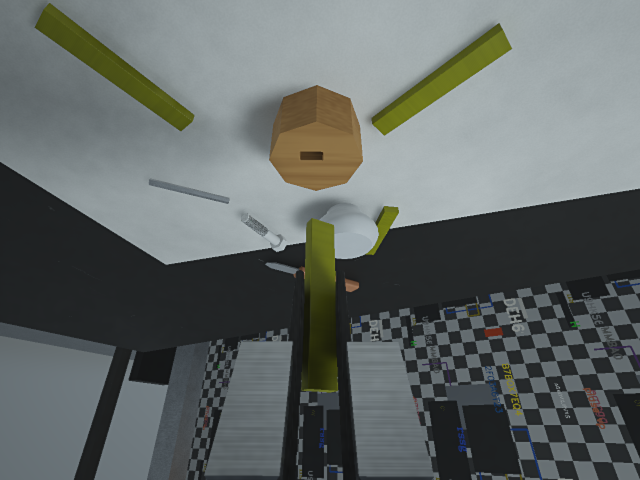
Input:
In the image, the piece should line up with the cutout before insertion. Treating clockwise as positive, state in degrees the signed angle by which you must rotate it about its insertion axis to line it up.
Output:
-28°
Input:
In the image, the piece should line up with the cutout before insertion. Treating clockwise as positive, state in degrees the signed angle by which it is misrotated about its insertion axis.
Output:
+28°
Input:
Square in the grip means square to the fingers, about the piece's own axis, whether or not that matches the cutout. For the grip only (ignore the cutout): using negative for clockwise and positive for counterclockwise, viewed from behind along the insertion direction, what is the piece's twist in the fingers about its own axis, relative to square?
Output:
-29°
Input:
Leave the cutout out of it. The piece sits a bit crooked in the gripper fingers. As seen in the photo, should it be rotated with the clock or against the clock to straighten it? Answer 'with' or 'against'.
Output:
against
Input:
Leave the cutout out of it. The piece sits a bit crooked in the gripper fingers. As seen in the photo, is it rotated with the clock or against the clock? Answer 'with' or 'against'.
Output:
with
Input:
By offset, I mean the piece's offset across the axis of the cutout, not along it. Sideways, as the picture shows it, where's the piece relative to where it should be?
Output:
Too far right
